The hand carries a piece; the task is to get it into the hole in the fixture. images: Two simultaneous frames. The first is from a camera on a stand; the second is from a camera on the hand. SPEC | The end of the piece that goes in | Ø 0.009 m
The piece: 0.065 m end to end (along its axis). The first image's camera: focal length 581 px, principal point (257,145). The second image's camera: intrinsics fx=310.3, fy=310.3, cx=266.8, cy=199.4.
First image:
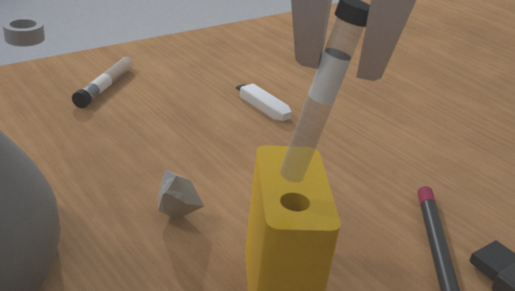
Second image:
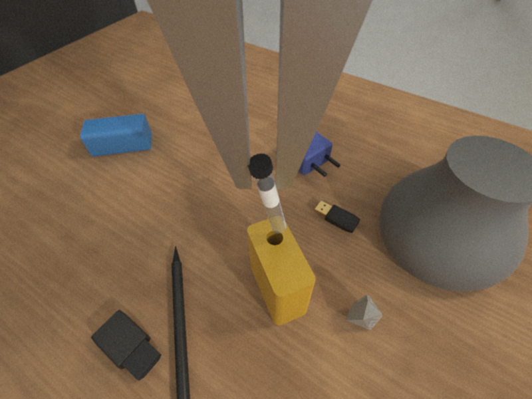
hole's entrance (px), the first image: (295,201)
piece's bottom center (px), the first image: (291,175)
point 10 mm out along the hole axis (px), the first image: (298,179)
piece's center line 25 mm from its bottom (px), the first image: (314,116)
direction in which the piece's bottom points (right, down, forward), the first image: [-0.28, 0.83, 0.48]
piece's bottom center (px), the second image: (279,227)
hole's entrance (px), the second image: (274,237)
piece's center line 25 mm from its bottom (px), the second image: (273,207)
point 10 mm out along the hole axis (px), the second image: (274,229)
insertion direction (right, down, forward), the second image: [0.01, 0.62, 0.79]
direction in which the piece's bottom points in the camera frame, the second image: [0.17, 0.53, 0.83]
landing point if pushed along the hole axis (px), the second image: (278,236)
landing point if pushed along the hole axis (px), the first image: (287,200)
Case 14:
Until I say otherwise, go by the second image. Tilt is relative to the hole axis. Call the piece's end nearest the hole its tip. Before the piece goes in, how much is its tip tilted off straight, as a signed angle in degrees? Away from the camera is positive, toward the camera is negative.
+6°
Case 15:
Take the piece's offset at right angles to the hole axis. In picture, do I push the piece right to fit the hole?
No
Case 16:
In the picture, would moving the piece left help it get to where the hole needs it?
Yes
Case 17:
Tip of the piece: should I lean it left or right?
Left.
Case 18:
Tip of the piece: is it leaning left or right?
Right.
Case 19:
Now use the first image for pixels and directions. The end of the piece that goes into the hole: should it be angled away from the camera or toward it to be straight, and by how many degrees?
Away from the camera, 4°
